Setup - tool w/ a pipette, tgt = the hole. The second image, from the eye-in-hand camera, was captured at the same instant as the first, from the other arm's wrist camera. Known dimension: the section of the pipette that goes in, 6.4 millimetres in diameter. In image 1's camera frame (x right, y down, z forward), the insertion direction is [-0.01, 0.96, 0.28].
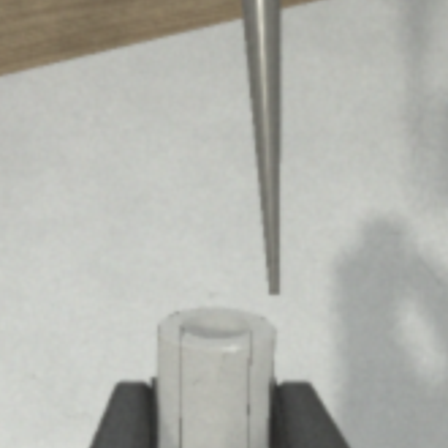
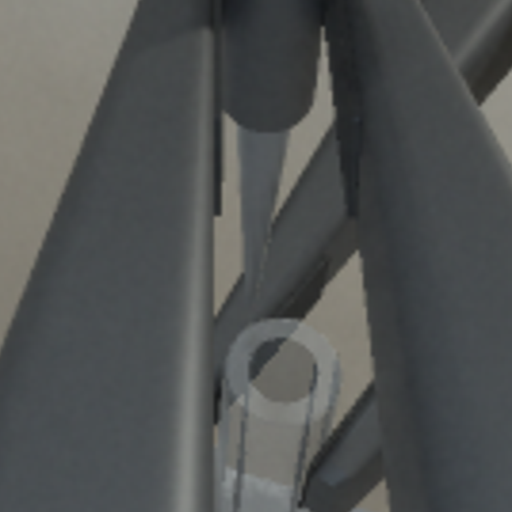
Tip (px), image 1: [274, 294]
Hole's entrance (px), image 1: [216, 326]
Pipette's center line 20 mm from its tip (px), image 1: [267, 129]
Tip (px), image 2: [250, 304]
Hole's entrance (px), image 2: [282, 370]
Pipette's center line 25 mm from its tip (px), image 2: [256, 217]
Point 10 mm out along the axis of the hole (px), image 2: [288, 327]
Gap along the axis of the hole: 5.0 mm
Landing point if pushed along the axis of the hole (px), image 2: [248, 326]
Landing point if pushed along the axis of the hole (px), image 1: [273, 333]
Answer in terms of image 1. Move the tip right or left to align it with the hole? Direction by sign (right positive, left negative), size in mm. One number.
-7.1
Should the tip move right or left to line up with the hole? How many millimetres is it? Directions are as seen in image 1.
7.1 mm left
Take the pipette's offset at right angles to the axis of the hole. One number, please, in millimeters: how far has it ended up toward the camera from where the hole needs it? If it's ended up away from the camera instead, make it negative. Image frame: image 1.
+1.8 mm
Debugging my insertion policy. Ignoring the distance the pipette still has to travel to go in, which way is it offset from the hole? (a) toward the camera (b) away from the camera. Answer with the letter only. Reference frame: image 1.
a
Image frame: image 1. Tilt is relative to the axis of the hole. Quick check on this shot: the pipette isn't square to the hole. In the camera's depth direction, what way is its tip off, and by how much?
Toward the camera, 8°
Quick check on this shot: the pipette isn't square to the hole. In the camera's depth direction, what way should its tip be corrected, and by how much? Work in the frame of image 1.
Away from the camera, 8°
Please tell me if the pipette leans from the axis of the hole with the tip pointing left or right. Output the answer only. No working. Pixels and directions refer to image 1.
Right
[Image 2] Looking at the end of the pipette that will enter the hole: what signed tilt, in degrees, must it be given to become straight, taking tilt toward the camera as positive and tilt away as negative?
9°
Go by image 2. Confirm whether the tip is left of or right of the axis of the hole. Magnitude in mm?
5.0 mm left
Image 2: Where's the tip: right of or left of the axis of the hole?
Left
